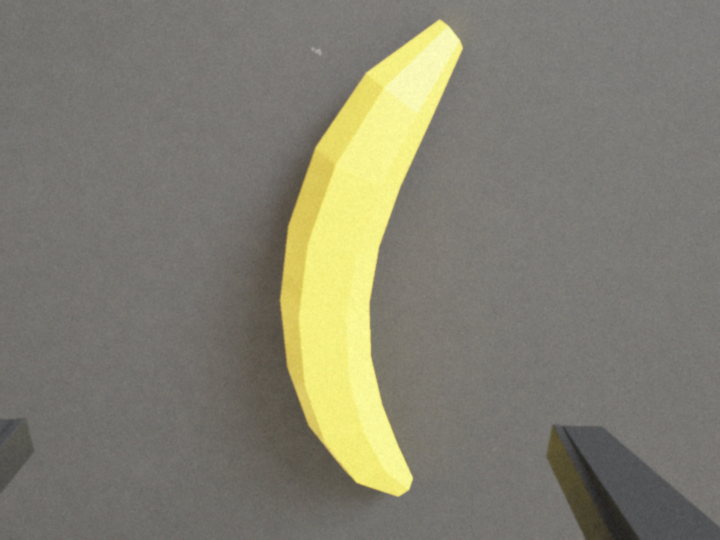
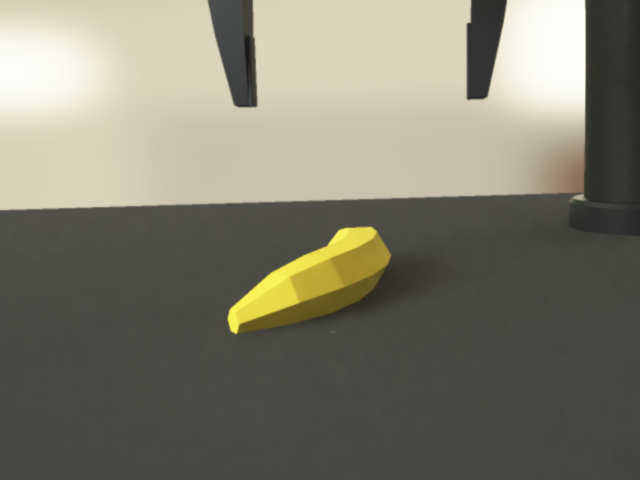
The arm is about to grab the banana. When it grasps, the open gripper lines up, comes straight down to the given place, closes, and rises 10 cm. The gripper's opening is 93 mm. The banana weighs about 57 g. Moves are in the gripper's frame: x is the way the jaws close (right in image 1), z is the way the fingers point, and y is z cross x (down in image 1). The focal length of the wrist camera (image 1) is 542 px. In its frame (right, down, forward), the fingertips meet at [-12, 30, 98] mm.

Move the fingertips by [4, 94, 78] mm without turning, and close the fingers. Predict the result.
The fingers miss it, and close on air.

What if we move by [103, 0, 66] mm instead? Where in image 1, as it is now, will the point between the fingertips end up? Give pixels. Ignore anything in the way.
[664, 294]

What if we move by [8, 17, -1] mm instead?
[337, 516]

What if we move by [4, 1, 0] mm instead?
[313, 443]
